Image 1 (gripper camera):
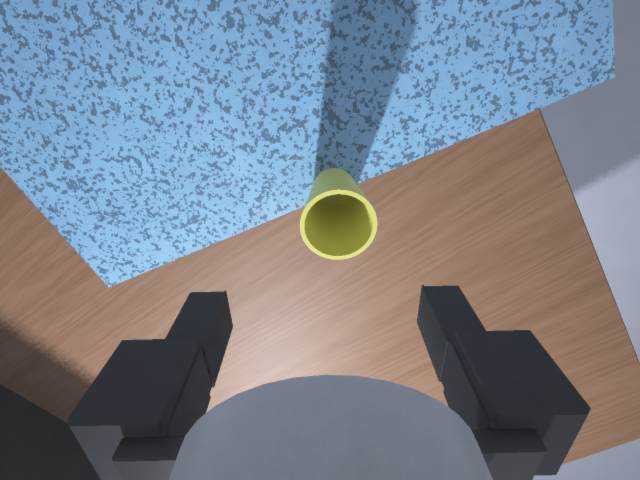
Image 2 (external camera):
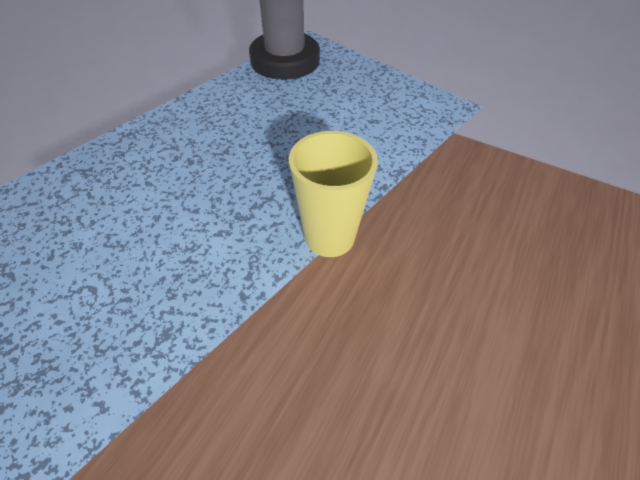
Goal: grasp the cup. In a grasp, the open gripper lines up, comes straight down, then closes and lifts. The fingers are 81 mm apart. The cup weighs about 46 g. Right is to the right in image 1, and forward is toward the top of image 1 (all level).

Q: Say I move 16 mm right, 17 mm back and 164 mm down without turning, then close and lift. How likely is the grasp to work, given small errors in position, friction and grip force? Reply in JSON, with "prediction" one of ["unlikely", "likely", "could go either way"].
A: {"prediction": "likely"}
